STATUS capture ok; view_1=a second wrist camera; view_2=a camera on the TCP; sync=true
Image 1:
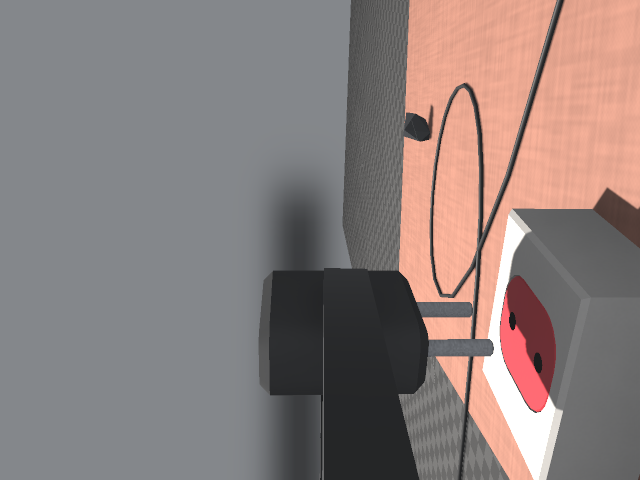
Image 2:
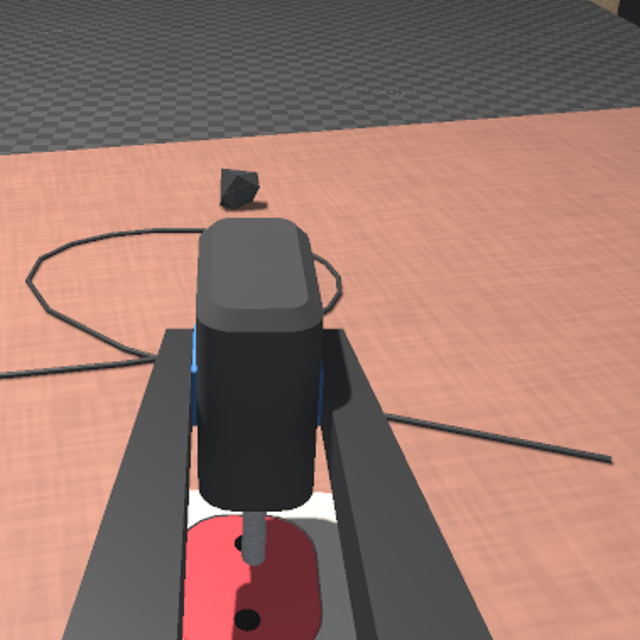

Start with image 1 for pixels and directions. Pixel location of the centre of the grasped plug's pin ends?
[480, 327]
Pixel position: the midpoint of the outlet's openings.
[524, 340]
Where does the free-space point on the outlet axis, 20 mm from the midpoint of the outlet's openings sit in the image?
[449, 341]
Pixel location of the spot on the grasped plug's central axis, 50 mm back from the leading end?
[294, 328]
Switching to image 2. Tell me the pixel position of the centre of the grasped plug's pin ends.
[251, 521]
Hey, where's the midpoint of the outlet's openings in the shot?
[246, 579]
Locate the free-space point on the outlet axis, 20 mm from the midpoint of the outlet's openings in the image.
[248, 502]
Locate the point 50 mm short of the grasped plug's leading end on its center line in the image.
[256, 302]
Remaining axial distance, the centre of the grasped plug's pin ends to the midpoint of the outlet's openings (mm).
10.2 mm
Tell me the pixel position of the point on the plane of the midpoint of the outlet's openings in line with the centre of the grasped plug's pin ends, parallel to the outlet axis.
[250, 559]
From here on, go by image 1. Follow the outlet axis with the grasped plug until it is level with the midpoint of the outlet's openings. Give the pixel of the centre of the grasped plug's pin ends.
[518, 327]
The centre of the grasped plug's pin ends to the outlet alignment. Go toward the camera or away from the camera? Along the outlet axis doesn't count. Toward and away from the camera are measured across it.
Toward
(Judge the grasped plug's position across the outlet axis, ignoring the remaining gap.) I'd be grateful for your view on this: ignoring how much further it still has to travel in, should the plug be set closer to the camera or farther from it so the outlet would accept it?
closer
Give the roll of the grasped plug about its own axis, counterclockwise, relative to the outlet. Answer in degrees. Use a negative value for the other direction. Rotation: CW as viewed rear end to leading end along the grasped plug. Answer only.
1
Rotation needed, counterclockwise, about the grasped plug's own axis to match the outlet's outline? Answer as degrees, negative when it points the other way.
-1
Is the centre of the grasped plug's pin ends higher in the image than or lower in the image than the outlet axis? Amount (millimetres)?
Higher, 3.6 mm
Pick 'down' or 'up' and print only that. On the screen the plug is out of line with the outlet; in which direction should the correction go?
down
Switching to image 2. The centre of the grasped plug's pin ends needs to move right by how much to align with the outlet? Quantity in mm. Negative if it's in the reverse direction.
-0.7
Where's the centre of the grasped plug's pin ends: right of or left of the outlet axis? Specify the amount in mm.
Right, 0.7 mm
